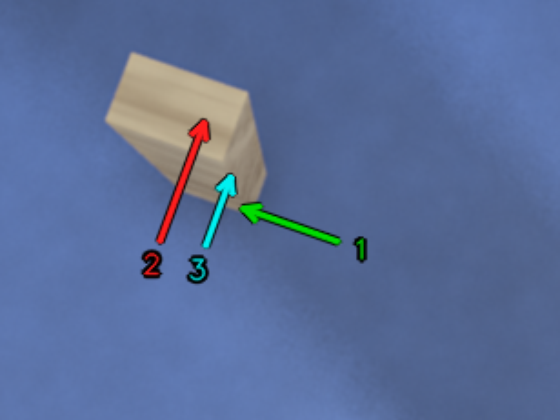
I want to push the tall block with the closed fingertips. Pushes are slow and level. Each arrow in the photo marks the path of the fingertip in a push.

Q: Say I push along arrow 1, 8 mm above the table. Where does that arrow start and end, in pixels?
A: From (337, 241) to (243, 208)

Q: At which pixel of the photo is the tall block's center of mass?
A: (206, 154)

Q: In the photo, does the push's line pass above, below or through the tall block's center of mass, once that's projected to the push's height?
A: Below it

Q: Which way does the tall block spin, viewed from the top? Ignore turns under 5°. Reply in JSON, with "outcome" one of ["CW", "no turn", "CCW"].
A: {"outcome": "CW"}
